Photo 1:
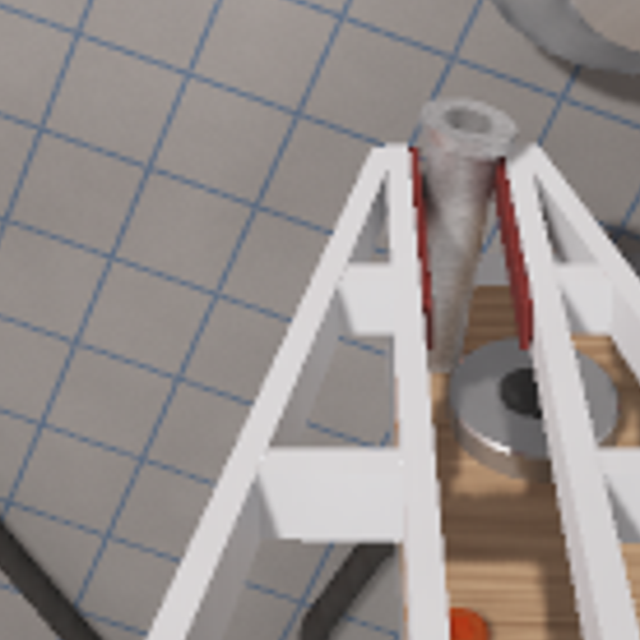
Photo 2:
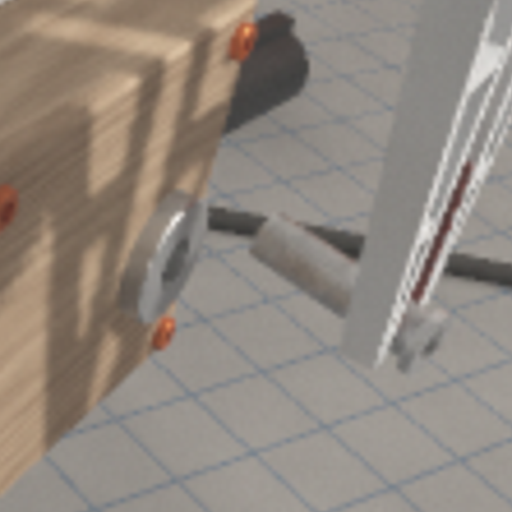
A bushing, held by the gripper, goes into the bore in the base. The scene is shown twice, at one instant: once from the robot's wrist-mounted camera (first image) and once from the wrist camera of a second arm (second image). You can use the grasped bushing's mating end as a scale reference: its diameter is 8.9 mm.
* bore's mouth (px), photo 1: (533, 392)
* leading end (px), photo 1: (426, 352)
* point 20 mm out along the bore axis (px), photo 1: (535, 266)
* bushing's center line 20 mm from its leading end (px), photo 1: (451, 215)
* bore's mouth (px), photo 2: (175, 262)
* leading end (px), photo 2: (267, 234)
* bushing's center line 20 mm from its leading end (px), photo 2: (363, 300)
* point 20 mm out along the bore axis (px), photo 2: (283, 313)
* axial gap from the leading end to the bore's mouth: 9.3 mm
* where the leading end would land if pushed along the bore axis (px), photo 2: (218, 213)
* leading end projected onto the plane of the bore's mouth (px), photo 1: (426, 410)

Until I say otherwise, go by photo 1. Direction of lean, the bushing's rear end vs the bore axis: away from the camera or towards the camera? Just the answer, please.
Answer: away

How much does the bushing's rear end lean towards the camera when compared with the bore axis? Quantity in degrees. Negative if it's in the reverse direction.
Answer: -6

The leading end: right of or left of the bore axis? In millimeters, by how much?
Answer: 14.0 mm left

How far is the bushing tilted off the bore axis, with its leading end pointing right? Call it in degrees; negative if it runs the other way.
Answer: -9

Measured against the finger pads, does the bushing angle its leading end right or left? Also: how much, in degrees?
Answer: 10 degrees left

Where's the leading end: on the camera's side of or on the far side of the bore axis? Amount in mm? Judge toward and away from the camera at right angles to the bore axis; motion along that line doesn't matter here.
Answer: 4.7 mm to the camera's side

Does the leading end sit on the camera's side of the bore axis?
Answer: yes

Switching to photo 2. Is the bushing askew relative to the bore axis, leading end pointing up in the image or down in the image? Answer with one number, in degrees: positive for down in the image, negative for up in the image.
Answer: -9

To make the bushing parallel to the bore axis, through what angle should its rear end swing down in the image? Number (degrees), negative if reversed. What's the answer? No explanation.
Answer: -9

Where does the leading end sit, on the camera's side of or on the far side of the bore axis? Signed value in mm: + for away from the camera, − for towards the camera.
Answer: 10.4

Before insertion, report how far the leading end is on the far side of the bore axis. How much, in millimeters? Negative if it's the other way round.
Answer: 10.4
